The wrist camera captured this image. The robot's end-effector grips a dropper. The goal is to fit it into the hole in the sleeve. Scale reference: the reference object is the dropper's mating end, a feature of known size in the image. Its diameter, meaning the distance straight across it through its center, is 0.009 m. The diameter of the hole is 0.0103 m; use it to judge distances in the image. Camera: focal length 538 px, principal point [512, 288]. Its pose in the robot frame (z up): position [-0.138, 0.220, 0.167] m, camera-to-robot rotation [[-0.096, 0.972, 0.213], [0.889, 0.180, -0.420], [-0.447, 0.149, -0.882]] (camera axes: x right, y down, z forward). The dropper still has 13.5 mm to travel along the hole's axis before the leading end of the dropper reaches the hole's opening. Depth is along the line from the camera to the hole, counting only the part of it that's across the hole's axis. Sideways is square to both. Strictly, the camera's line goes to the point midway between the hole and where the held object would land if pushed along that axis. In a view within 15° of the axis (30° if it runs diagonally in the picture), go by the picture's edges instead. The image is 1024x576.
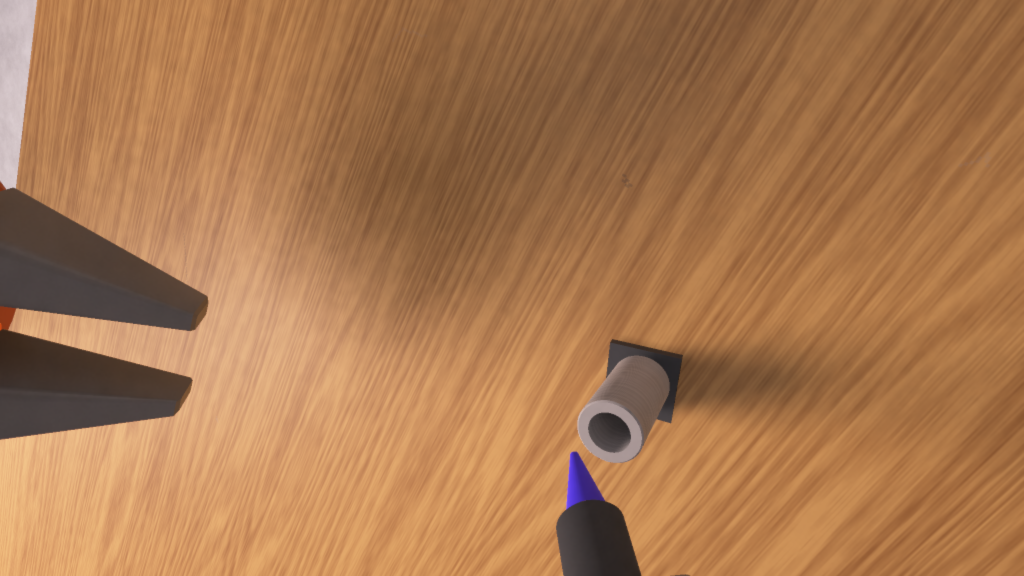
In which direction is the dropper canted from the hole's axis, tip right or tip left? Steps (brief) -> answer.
Tip at [574, 454]
20 mm back along its center line: [592, 533]
If it were straight, that would be at [535, 510]
The difference has a component of 60.2 px right
At about 5.79 px/mm, that's 60.2 / 5.79 = 10.4 mm
Its rear end leans asin(10.4 / 20) = 31° that way, so its tip points left
Answer: Left
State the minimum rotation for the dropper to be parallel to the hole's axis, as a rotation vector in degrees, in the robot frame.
[30, -8, -3]
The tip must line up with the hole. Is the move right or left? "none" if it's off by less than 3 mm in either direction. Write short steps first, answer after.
Tip at [574, 454], hole at [609, 432]
Gap along the axis ≈ 13.5 mm
Pushed straight in, it lands at [594, 425]
Its miss has a component of 16.4 px left
Scale that way ≈ 4.43 px/mm
Offset = 16.4 / 4.43 = 3.7 mm
Answer: Right
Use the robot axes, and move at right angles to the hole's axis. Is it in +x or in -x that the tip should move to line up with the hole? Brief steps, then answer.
Move right ≈ 3.7 mm, along [0.38, 0.92, -0.04]
Move away from the camera ≈ -0.6 mm, along [0.92, -0.38, -0.10]
x: 3.7 × 0.38 + -0.6 × 0.92 = 0.9 mm
Answer: +x
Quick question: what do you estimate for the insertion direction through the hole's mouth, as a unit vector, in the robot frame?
[-0.11, 0.00, -0.99]
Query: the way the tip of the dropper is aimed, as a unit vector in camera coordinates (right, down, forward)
[-0.06, -0.43, 0.90]
